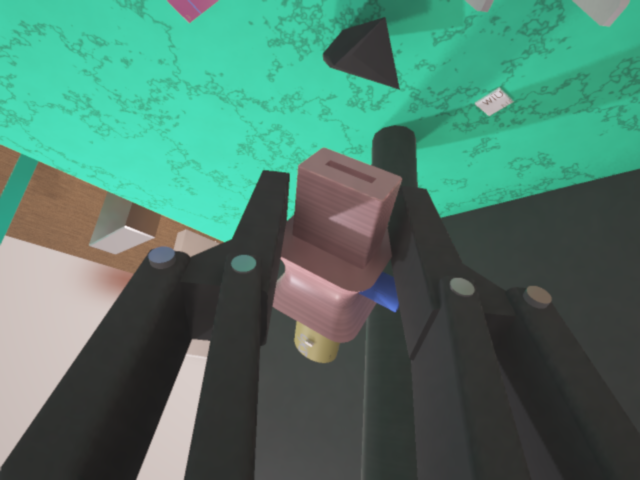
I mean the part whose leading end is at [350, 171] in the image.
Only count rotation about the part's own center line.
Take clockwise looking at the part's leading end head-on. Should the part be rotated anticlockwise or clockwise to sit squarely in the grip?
Anticlockwise
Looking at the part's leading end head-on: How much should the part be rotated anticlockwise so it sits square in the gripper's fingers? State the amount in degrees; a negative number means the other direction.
28
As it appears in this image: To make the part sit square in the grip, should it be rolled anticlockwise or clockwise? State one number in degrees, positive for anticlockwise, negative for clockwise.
28
